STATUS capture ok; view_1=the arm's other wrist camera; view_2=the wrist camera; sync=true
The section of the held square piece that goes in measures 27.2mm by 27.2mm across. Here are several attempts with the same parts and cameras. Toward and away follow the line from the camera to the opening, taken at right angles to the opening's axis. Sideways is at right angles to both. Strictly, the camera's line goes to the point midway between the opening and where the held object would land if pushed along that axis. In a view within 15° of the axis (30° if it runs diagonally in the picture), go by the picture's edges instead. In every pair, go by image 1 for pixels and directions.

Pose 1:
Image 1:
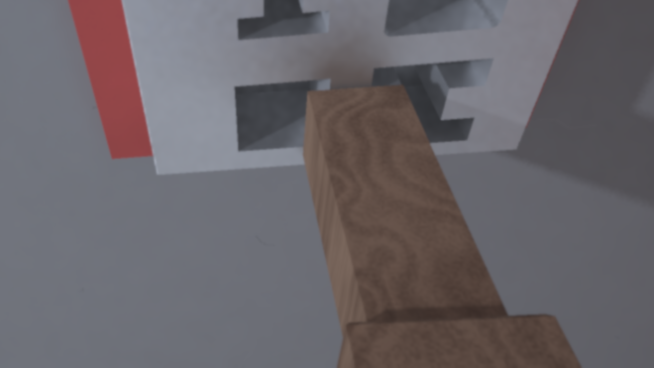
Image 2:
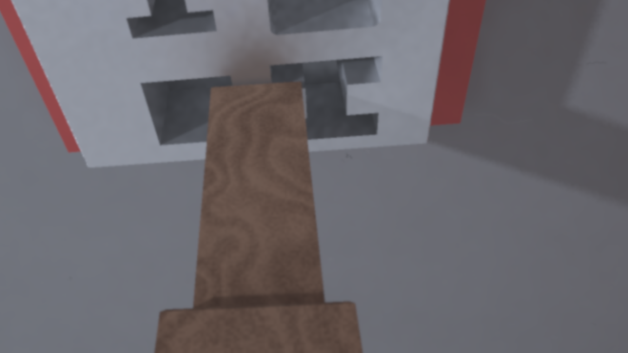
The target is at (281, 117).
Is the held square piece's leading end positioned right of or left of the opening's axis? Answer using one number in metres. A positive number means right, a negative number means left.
0.0194
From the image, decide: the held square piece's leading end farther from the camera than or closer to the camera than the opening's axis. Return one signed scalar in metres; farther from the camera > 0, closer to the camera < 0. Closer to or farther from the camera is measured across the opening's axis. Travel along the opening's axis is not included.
0.0082
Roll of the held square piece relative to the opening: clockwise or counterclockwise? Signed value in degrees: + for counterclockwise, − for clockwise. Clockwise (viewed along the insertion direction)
-1
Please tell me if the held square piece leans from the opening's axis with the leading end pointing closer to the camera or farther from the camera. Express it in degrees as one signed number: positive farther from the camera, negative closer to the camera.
0
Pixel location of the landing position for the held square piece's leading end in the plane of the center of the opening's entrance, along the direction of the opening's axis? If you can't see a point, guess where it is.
(349, 120)

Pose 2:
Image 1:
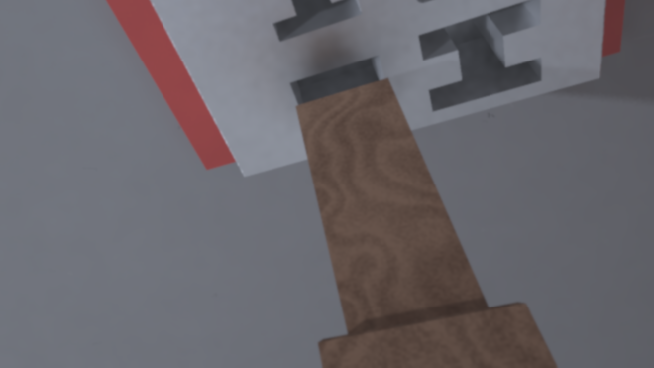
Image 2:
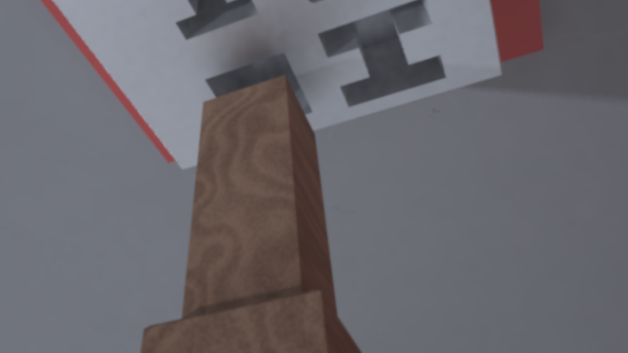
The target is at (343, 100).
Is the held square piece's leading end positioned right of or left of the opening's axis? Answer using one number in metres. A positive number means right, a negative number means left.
0.0000
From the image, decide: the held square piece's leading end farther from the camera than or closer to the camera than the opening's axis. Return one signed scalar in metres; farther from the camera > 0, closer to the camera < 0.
0.0000
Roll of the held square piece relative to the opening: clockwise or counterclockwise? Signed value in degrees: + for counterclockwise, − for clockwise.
0
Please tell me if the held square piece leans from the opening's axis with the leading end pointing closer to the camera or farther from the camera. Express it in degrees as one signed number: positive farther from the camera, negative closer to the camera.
0
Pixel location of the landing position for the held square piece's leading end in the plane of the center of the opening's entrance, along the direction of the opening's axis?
(343, 100)

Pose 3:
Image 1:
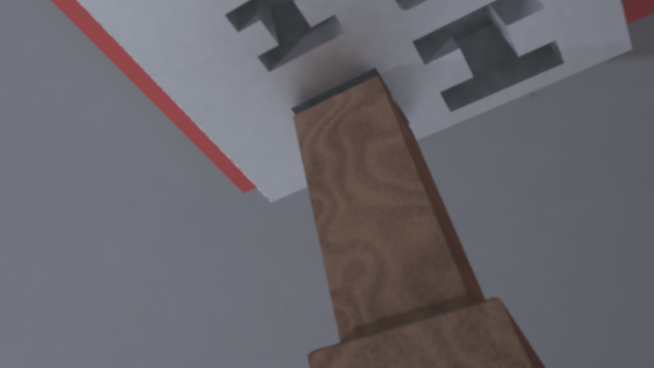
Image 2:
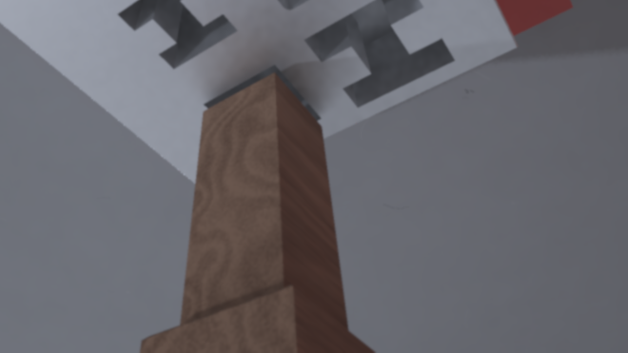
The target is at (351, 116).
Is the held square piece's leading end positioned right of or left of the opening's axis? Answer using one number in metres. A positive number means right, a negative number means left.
-0.0001
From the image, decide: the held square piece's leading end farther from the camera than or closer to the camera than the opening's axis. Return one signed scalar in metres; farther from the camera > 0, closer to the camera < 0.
0.0001
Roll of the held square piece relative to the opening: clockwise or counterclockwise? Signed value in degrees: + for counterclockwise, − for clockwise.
0
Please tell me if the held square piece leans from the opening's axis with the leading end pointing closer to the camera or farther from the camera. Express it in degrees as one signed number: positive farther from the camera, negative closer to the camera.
0
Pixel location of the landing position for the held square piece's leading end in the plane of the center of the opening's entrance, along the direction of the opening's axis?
(350, 116)
